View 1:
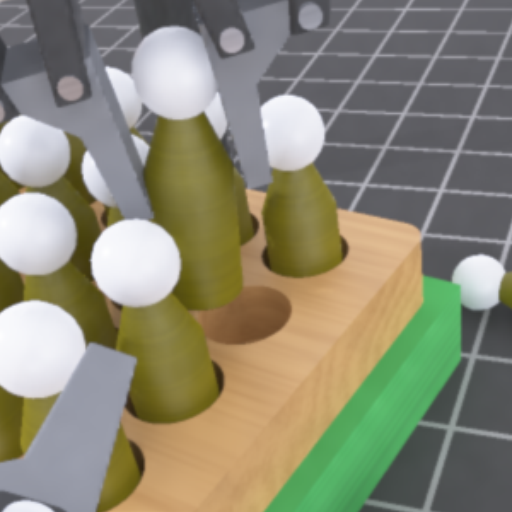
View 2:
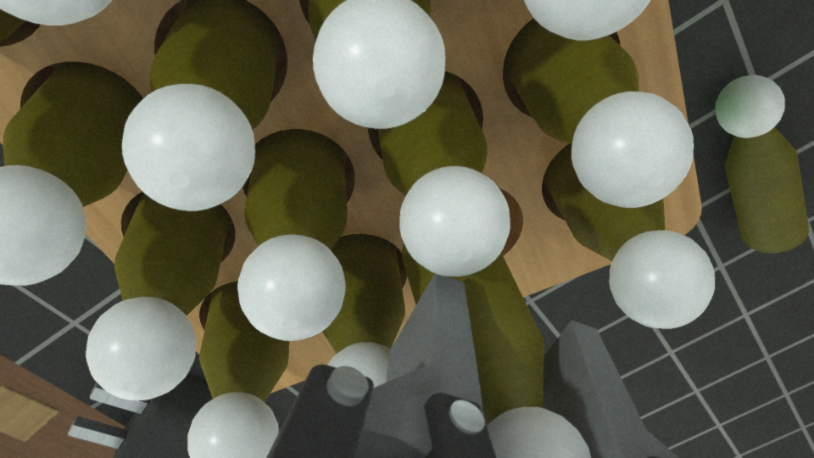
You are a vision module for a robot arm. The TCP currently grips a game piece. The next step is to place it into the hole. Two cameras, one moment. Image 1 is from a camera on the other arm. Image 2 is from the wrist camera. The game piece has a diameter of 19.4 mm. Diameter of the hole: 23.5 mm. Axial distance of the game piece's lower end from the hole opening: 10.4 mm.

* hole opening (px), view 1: (244, 314)
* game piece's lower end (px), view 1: (202, 287)
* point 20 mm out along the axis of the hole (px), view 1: (230, 246)
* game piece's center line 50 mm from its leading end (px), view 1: (177, 83)
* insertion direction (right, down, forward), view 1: [0.11, 0.74, 0.66]
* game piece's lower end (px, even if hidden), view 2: (446, 246)
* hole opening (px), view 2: (472, 228)
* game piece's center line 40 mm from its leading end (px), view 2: (506, 402)
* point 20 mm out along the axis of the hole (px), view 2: (491, 285)
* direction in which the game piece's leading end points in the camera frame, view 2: [-0.19, -0.61, 0.77]
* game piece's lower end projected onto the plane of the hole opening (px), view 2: (439, 218)
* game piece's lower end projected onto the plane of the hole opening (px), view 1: (211, 321)
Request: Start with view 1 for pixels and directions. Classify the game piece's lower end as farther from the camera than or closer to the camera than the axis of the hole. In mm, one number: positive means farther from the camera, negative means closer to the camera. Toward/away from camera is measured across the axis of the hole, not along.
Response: 0
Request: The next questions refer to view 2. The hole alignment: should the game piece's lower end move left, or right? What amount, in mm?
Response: right, 7 mm
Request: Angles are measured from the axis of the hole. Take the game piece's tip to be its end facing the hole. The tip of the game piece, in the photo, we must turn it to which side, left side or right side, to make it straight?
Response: right
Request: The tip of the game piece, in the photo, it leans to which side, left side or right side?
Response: left
